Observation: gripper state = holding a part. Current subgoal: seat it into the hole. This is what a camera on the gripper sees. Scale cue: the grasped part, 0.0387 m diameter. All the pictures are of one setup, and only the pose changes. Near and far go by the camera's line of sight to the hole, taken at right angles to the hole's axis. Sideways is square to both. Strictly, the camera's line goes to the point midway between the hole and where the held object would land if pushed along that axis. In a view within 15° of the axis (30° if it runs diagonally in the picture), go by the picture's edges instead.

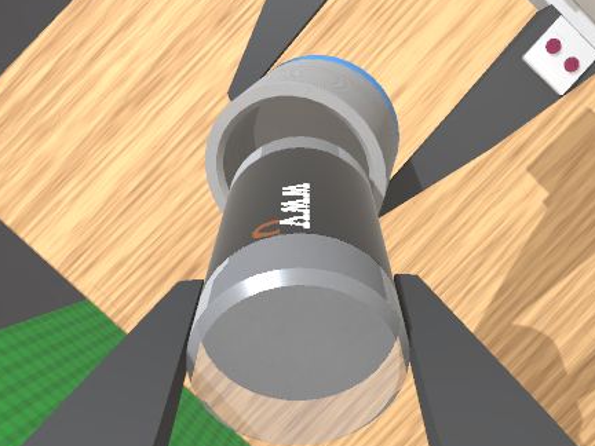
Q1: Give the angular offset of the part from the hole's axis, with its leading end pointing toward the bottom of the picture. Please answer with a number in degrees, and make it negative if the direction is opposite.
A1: 0
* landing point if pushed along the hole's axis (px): [307, 193]

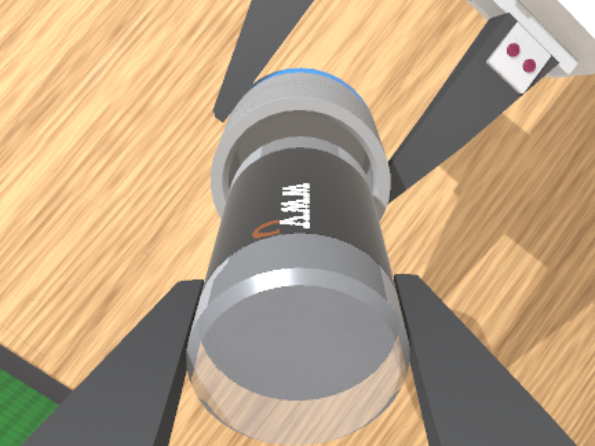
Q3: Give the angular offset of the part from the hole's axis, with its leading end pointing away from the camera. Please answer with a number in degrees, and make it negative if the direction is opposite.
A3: 0
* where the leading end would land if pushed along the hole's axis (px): [302, 186]

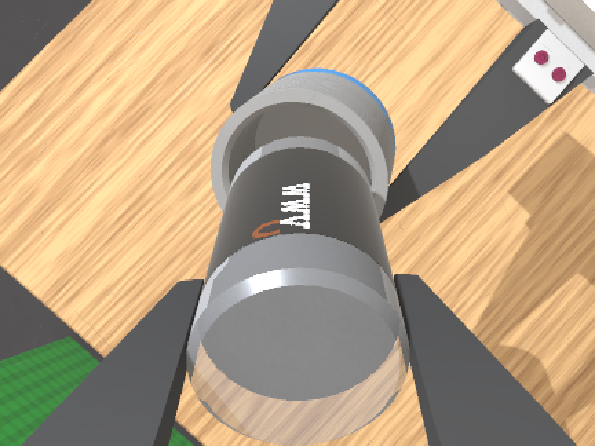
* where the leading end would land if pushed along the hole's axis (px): [309, 189]

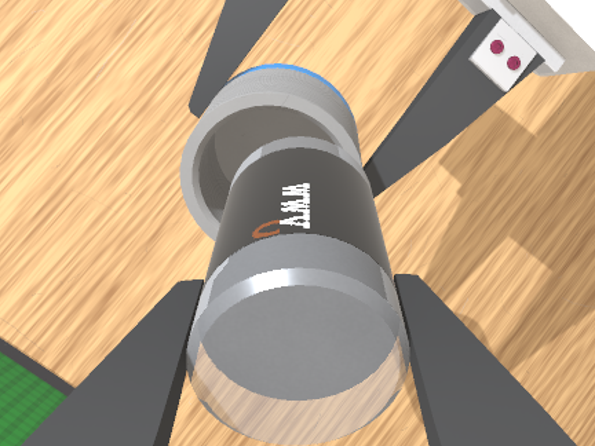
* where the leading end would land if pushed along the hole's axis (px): [303, 188]

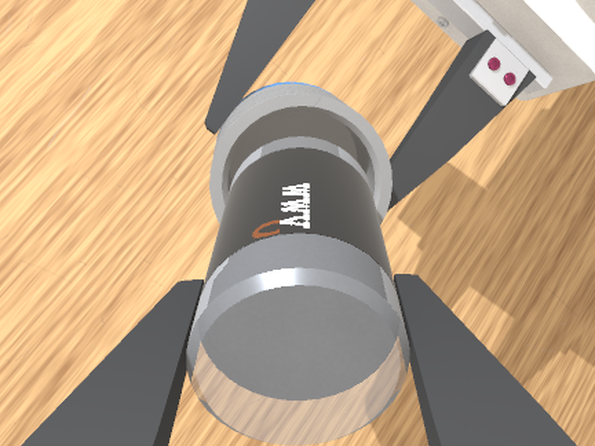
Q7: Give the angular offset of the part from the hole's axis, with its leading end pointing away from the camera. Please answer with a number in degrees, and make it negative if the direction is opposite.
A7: -6
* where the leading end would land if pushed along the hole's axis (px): [299, 195]

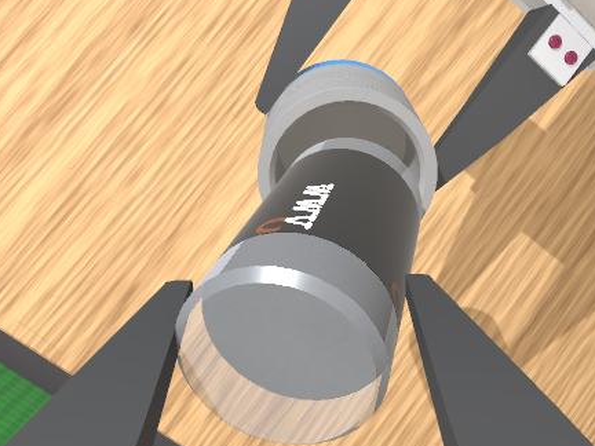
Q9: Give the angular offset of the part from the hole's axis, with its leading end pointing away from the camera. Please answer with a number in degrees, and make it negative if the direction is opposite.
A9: +2
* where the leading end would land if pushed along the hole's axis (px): [349, 188]

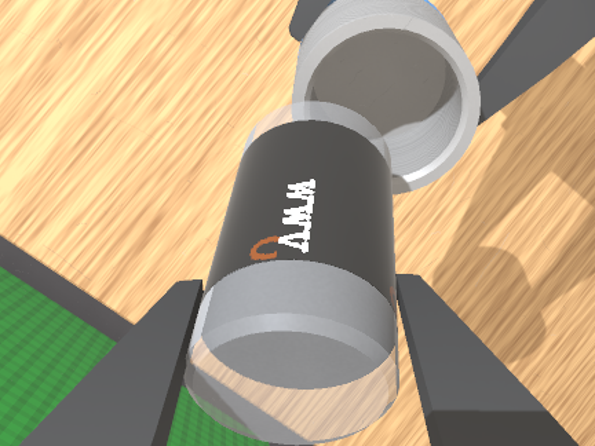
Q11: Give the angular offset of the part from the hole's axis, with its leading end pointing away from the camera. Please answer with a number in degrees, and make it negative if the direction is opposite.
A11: -8
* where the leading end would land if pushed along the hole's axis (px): [318, 144]

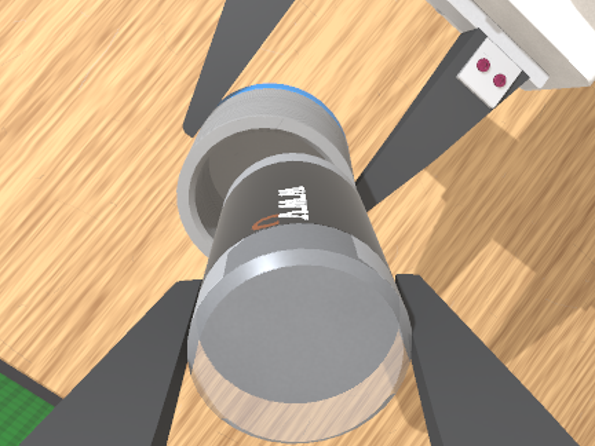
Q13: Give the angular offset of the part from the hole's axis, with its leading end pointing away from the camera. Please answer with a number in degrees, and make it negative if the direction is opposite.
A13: +6
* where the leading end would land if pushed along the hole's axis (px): [294, 203]
